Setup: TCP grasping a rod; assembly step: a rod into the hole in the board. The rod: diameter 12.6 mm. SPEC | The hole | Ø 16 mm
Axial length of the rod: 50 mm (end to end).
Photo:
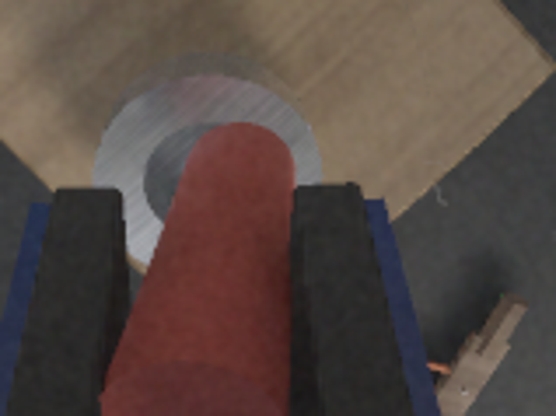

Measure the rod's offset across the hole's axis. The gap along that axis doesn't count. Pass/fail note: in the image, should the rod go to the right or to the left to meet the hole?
To the left
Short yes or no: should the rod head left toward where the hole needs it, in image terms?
Yes
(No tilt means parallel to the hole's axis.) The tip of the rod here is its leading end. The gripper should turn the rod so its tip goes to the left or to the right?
So the tip goes to the left.
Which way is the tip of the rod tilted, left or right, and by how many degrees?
Right, 6 degrees
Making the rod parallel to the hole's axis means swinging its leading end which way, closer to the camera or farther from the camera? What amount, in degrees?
closer, 1°
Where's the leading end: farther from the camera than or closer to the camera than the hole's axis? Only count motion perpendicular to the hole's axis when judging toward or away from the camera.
closer
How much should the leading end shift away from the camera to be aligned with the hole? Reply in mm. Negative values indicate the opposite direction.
3.9
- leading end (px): [240, 172]
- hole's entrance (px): [207, 182]
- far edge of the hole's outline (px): [211, 238]
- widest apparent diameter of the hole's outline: 129 px
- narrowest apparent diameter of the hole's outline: 115 px
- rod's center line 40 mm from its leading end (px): [204, 357]
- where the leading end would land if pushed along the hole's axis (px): [238, 152]
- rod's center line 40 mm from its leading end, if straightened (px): [260, 364]
